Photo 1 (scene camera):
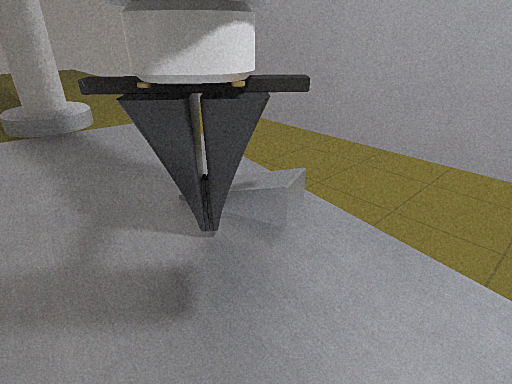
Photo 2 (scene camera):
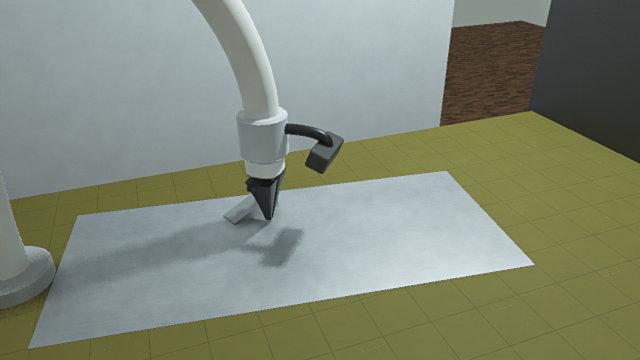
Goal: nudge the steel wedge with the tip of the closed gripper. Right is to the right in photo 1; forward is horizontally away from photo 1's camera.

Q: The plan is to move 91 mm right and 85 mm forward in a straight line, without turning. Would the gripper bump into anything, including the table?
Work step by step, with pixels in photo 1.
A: Path of the gripper's tip: [210, 227] to [342, 165]
Height above the table: 5 mm to 5 mm
After 16 mm, a finger hits the steel wedge at [246, 189].
Answer: Yes.
